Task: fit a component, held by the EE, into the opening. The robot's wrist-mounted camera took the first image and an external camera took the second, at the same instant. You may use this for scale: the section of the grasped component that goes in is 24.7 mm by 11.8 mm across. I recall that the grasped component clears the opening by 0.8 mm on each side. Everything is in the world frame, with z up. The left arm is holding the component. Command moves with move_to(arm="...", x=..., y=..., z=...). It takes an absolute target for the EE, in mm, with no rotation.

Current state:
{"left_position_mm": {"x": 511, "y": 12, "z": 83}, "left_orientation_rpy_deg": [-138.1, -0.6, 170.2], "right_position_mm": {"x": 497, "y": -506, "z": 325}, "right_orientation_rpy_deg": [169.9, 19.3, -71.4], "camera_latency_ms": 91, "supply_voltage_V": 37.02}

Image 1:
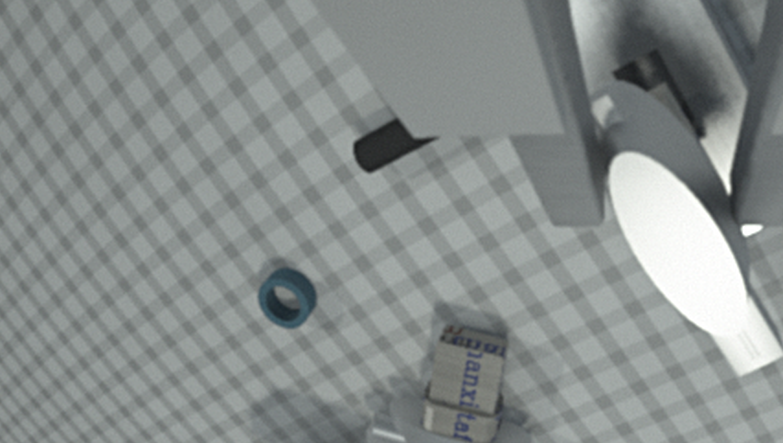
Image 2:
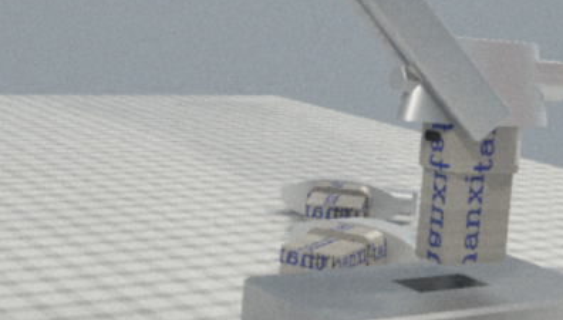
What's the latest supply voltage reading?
37.02 V
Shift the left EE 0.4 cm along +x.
move_to(arm="left", x=515, y=12, z=83)
